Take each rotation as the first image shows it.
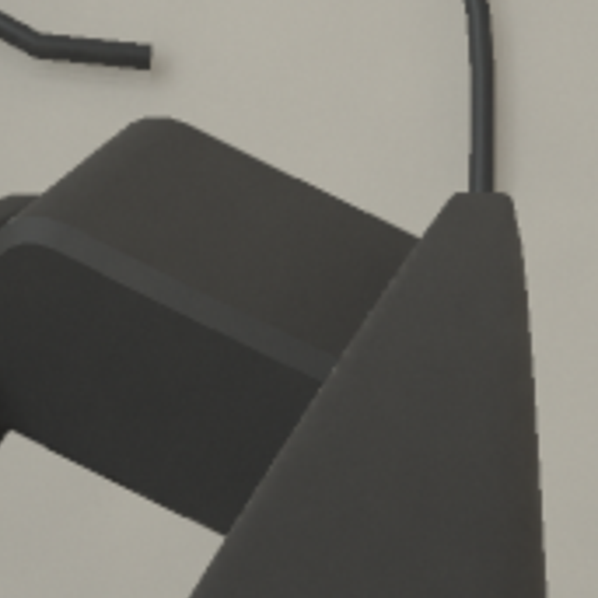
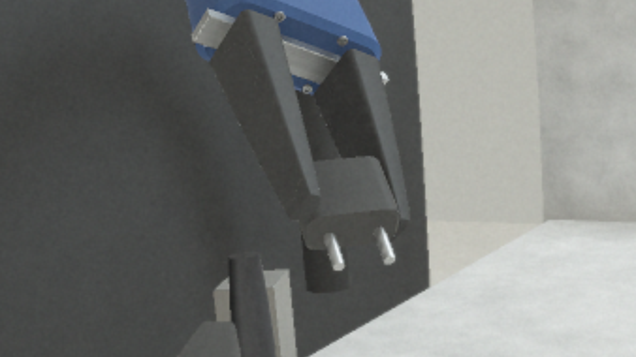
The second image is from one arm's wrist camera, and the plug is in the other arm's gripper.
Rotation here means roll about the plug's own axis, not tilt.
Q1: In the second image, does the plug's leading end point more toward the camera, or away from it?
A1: Toward

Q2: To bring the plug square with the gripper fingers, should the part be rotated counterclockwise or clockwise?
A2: Counterclockwise
